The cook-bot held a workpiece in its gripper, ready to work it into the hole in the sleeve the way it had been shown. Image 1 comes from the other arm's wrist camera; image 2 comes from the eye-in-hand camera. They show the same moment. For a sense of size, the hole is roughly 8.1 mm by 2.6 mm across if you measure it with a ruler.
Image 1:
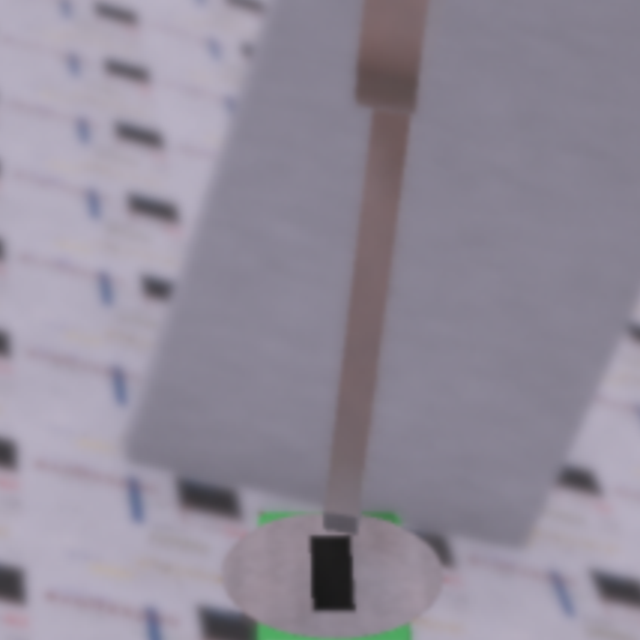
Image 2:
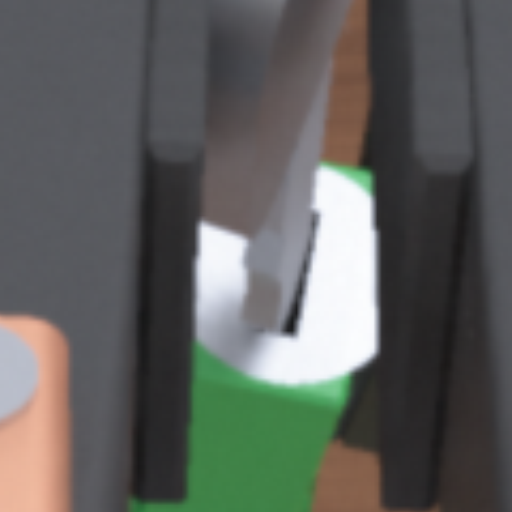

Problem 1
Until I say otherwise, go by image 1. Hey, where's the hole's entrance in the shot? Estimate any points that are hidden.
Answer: (332, 573)

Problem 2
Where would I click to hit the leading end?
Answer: (343, 522)

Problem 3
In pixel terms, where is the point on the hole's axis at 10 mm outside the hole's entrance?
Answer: (335, 430)

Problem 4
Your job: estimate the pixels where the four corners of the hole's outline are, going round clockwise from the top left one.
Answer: (309, 536), (351, 536), (355, 612), (312, 612)

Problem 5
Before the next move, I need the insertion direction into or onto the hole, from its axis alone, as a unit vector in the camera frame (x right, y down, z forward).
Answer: [0.00, 0.80, 0.61]

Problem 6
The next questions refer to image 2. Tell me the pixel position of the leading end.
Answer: (268, 311)

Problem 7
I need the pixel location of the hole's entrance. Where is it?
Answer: (288, 270)

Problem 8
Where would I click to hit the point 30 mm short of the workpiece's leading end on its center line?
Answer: (295, 58)

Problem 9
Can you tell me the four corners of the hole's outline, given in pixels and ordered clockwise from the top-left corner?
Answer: (278, 201), (322, 211), (297, 340), (253, 330)

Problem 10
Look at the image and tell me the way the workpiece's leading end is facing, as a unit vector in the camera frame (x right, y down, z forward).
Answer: [-0.05, 0.57, 0.82]

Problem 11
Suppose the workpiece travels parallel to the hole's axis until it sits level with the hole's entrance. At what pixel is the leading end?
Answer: (265, 321)

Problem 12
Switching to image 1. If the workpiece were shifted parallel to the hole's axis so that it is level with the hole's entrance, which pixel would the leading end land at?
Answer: (342, 542)

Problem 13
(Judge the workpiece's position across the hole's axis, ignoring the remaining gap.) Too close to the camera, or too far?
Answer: Too far.

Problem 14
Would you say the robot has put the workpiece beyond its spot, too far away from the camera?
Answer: Yes

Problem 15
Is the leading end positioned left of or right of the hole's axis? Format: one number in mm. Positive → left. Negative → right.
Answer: -0.6

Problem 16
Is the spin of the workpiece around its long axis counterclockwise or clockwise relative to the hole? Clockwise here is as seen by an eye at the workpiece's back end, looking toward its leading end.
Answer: clockwise

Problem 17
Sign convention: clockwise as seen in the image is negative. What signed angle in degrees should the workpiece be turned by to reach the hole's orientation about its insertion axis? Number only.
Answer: 9

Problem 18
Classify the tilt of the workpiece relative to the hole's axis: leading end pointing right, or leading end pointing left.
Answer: left

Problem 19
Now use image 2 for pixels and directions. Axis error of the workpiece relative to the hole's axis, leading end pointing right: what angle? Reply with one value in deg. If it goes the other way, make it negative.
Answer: 5

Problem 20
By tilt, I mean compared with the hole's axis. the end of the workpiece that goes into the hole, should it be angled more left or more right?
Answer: left

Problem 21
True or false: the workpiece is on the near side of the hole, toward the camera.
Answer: True
